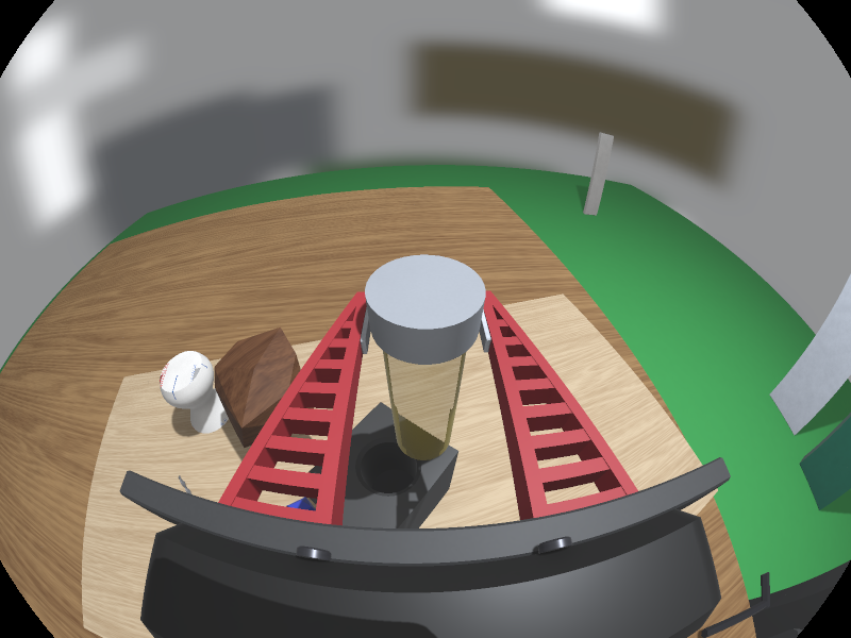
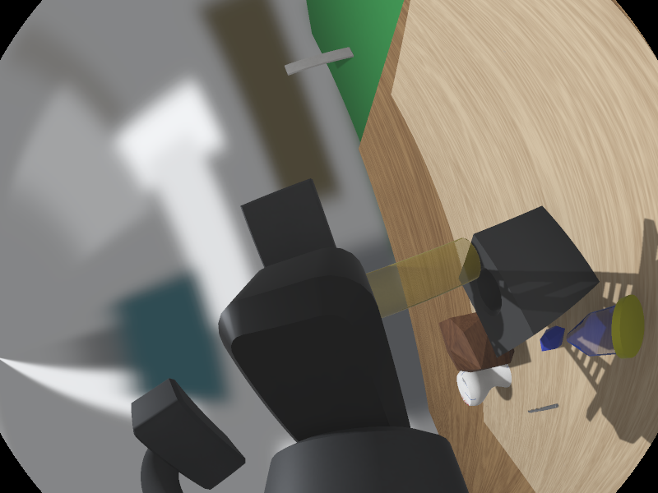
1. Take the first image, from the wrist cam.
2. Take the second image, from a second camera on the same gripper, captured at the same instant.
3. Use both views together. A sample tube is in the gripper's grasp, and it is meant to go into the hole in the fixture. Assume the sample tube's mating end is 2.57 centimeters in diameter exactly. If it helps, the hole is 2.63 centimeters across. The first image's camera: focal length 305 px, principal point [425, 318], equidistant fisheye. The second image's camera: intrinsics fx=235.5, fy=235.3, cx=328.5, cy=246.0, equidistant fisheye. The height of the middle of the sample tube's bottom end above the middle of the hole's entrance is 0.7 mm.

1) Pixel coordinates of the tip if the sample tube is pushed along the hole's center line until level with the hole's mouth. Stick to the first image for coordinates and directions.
[423, 436]
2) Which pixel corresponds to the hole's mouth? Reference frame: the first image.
[388, 465]
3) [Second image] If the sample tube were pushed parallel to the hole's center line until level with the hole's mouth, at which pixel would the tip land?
[470, 257]
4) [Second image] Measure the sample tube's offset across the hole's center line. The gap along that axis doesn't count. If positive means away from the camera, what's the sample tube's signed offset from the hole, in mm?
+4.4 mm
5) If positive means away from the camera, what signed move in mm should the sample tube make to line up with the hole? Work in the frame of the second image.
-4.4 mm
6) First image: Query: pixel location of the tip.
[423, 436]
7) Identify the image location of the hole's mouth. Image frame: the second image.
[486, 291]
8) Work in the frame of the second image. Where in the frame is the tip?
[469, 258]
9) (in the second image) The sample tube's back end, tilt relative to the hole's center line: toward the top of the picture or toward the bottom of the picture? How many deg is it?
1 degree down
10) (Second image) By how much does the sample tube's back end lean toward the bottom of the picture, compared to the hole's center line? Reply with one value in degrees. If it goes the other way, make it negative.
1
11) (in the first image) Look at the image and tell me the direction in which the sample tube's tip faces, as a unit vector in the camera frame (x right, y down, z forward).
[-0.01, 0.73, 0.69]
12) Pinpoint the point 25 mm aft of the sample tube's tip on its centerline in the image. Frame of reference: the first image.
[423, 411]
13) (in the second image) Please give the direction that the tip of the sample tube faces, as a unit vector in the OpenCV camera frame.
[0.95, -0.32, -0.04]
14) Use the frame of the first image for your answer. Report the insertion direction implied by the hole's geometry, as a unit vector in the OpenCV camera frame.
[-0.01, 0.76, 0.65]
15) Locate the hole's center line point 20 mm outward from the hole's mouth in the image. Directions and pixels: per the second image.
[456, 304]
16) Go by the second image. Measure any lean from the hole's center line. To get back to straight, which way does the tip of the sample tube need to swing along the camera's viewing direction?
Toward the camera
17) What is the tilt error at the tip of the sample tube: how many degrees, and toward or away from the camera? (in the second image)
2° away from the camera
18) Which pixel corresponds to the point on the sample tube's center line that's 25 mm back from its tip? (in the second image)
[433, 273]
